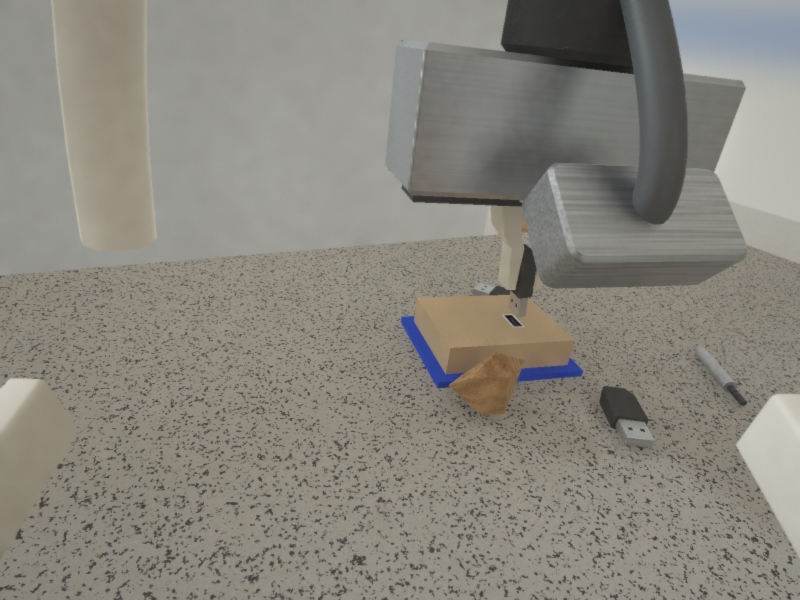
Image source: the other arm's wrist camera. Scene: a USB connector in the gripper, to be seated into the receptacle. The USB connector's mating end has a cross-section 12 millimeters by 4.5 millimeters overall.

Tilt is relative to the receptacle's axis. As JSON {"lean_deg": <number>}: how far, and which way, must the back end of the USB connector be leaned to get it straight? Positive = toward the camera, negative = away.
{"lean_deg": -3.3}
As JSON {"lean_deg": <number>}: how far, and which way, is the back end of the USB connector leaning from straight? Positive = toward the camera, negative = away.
{"lean_deg": 3.3}
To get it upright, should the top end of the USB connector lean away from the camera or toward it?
away
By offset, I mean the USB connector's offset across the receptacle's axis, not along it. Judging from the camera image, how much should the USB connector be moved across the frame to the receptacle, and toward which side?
0.9 mm toward the left
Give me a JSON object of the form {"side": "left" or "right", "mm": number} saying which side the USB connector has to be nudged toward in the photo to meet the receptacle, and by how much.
{"side": "left", "mm": 0.9}
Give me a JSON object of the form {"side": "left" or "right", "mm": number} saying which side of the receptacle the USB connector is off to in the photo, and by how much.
{"side": "right", "mm": 0.9}
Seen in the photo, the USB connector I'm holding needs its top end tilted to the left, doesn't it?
No
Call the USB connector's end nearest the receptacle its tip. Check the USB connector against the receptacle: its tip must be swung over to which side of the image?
Left
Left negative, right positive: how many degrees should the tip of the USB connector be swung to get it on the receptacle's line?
-5.4°
